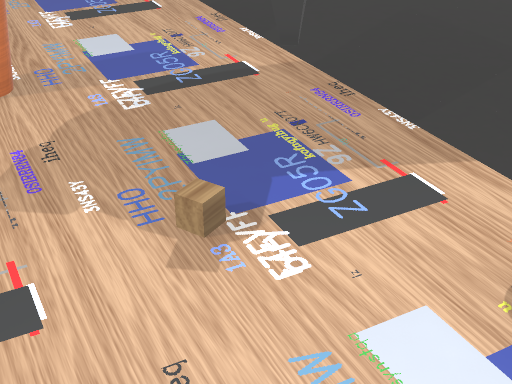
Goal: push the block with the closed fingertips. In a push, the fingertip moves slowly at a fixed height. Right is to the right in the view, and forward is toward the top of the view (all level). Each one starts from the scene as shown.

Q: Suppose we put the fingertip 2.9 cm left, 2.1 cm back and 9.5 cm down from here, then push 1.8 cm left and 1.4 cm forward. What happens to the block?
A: It slides, and turns clockwise by about 15° (seen from above).

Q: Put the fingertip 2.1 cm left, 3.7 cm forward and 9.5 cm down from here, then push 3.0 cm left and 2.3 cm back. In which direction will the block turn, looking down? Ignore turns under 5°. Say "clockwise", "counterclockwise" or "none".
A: counterclockwise

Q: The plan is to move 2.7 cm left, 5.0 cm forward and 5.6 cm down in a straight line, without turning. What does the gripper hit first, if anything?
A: Nothing
